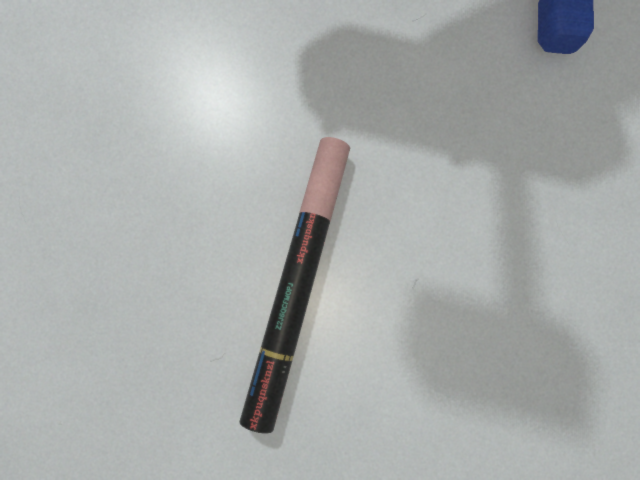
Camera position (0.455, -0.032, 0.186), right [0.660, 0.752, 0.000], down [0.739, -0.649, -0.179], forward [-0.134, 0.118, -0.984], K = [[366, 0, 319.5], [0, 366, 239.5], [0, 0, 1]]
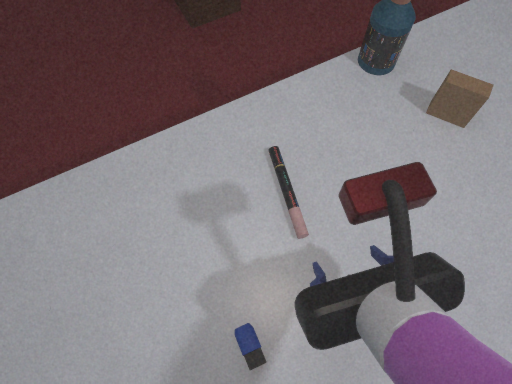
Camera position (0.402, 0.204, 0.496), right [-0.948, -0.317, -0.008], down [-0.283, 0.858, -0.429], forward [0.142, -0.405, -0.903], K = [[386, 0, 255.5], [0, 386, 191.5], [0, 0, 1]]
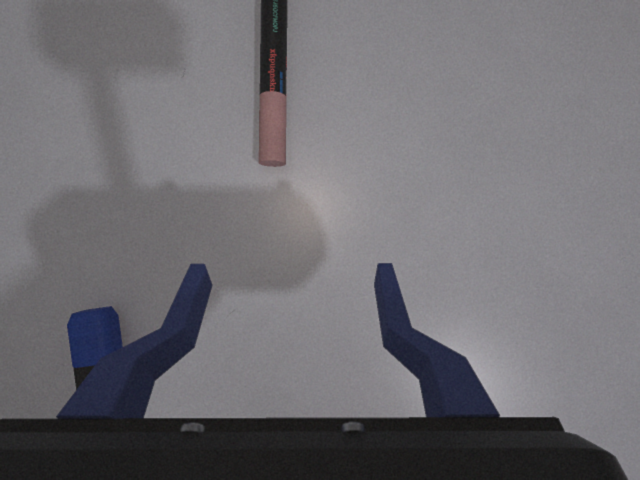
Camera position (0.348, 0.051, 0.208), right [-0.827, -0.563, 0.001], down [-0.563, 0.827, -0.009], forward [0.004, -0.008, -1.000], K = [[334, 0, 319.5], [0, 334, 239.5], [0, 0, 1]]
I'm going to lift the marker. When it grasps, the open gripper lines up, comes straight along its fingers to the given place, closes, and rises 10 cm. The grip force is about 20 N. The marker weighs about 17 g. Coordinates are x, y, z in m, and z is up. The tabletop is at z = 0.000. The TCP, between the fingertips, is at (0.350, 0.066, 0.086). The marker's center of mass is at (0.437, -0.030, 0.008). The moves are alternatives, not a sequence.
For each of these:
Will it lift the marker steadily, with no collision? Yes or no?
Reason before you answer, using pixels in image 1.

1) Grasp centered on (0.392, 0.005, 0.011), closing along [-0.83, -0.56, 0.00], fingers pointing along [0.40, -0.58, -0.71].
Open fingertips: (234, 148) and (351, 176)
Their height above the table: 0.011 m
Way in: clear.
The fingers overlap it by 0.014 m from their tips.
Width at the pads: 0.016 m
Once gripped, the pads press on it about 10° from head-on.
Weight: about 17 g
Center of mass: (298, 275)
The pads can hold that.
Answer: Yes

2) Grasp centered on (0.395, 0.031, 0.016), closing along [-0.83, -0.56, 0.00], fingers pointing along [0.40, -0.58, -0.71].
Open fingertips: (276, 114) and (394, 142)
Their height above the table: 0.016 m
Way in: clear.
Between the pads: nothing. They close 0.003 m short of it.
Answer: No

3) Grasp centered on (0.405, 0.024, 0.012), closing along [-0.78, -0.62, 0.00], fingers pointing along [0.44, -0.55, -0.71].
Open fingertips: (278, 145) and (398, 165)
Their height above the table: 0.012 m
Way in: clear.
The fingers overlap it by 0.008 m from their tips.
Width at the pads: 0.015 m
Once gripped, the pads press on it about 10° from head-on.
Weight: about 17 g
Center of mass: (298, 275)
The pads can hold that.
Answer: Yes

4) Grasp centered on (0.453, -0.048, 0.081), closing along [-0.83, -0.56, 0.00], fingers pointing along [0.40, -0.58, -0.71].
Open fingertips: (165, 310) and (377, 366)
Their height above the table: 0.081 m
Way in: clear.
Between the pads: nothing. They close 0.085 m to the side of it.
Answer: No

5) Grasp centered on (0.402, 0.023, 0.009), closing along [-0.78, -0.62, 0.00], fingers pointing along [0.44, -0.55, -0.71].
Open fingertips: (274, 144) and (392, 164)
Their height above the table: 0.009 m
Way in: clear.
The fingers overlap it by 0.009 m from their tips.
Width at the pads: 0.016 m
Once gripped, the pads press on it head-on.
Weight: about 17 g
Center of mass: (298, 275)
The pads can hold that.
Answer: Yes

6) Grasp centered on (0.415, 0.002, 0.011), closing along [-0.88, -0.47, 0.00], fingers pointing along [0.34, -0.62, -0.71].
Open fingertips: (261, 178) and (376, 219)
Their height above the table: 0.011 m
Way in: clear.
The fingers overlap it by 0.014 m from their tips.
Width at the pads: 0.016 m
Once gripped, the pads press on it about 5° from head-on.
Weight: about 17 g
Center of mass: (298, 275)
The pads can hold that.
Answer: Yes
